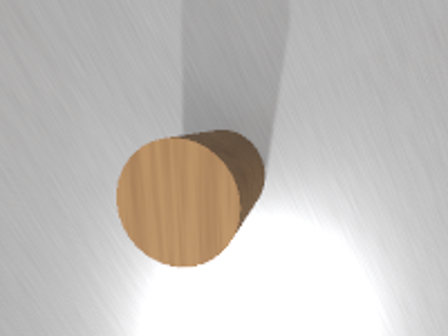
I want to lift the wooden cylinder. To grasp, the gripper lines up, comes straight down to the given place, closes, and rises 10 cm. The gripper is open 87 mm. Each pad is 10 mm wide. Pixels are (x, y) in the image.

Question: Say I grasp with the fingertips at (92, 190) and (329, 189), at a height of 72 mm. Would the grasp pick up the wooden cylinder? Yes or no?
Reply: Yes
